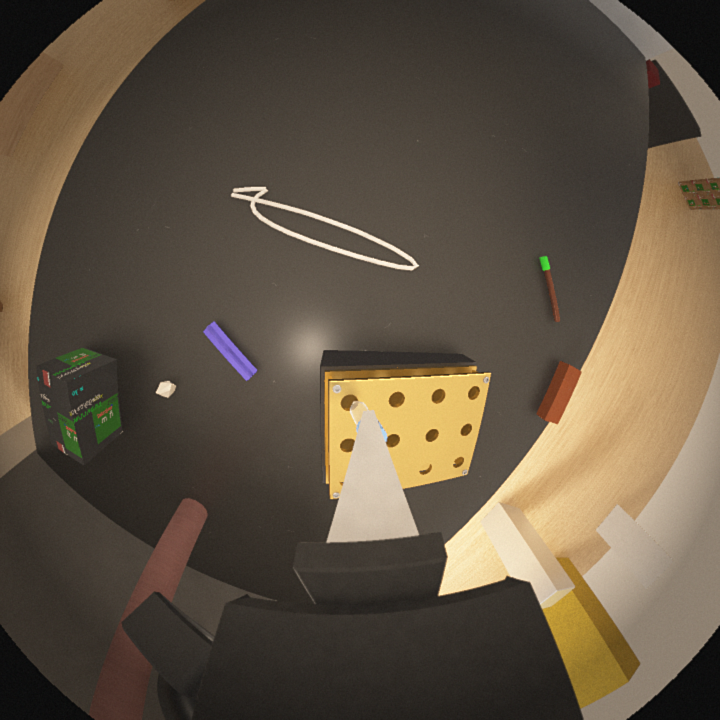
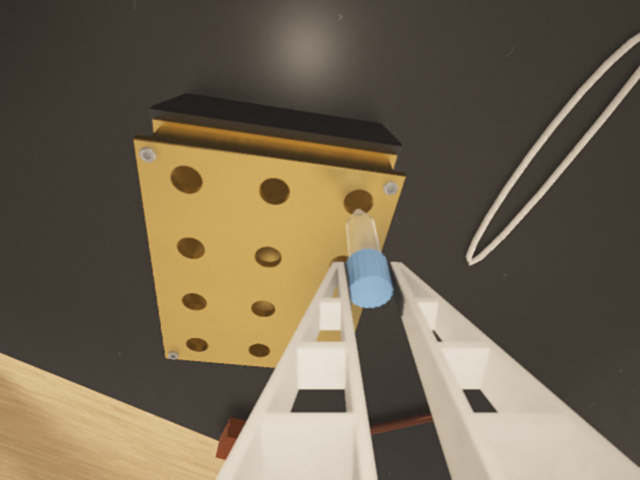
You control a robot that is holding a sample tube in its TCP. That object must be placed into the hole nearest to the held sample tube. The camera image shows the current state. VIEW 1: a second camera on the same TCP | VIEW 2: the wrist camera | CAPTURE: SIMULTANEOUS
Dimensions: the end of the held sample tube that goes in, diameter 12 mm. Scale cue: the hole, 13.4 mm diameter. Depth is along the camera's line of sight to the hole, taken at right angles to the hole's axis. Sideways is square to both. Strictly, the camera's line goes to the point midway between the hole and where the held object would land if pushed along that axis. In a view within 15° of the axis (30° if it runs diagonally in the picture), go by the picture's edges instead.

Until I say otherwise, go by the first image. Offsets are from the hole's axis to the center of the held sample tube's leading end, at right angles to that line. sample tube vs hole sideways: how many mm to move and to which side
3.2 mm, left
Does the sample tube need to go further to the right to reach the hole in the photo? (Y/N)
N
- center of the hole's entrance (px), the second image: [358, 202]
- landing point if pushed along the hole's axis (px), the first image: [354, 402]
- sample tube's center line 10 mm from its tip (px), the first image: [358, 409]
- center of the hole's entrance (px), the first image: [349, 402]
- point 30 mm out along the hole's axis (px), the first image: [359, 421]
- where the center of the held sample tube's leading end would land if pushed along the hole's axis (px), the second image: [357, 209]
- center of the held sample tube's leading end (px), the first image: [354, 403]
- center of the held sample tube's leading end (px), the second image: [358, 211]
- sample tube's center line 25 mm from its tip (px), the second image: [363, 246]
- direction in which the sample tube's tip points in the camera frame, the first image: [-0.24, -0.28, 0.93]
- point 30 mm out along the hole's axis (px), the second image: [365, 244]
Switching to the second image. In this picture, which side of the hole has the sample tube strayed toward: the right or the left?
It has strayed toward the left.
